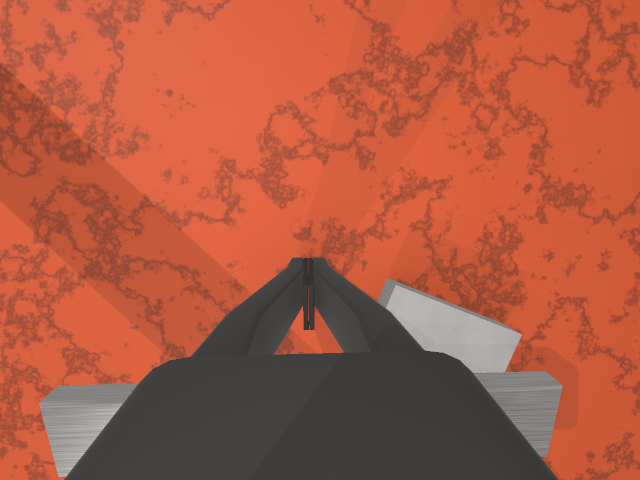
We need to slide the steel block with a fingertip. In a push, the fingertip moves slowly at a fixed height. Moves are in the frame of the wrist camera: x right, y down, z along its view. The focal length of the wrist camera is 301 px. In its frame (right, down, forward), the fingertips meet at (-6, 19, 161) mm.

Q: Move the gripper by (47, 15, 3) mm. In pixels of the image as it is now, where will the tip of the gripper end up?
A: (394, 301)

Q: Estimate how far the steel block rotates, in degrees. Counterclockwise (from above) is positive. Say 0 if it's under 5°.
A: 0
